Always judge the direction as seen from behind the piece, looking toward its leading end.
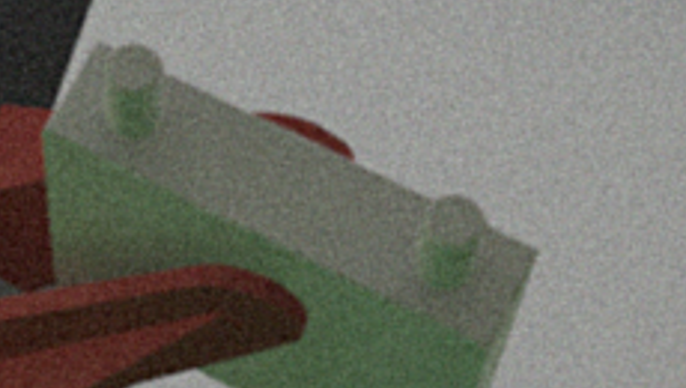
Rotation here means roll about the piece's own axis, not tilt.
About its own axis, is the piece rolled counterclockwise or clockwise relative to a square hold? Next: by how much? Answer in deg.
11° counterclockwise
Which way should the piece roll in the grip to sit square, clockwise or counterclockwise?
Clockwise
